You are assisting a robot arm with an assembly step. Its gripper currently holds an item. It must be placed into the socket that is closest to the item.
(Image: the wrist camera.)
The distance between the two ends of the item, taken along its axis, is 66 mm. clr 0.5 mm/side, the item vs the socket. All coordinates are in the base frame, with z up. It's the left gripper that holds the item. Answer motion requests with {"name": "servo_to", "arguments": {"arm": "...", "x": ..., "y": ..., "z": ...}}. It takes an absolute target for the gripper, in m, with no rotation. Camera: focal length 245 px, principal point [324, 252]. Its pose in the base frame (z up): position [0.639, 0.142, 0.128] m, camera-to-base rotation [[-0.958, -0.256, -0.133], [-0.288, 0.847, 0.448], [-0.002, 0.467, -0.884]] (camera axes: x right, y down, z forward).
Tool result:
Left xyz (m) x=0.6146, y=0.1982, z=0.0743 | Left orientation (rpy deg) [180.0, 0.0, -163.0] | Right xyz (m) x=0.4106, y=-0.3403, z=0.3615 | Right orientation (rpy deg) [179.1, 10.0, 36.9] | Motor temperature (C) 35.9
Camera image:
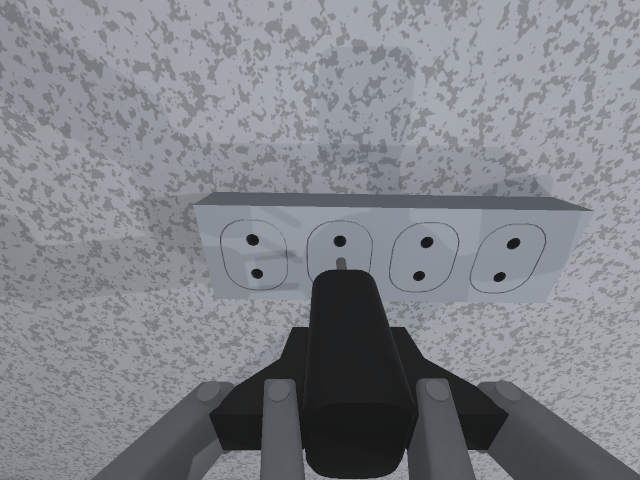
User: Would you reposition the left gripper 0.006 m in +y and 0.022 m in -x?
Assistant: {"name": "servo_to", "arguments": {"arm": "left", "x": 0.5926, "y": 0.2042, "z": 0.0743}}
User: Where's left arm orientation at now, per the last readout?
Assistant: [180.0, 0.0, -163.0]
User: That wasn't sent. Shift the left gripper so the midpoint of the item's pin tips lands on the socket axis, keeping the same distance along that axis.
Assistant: {"name": "servo_to", "arguments": {"arm": "left", "x": 0.6159, "y": 0.1944, "z": 0.0743}}
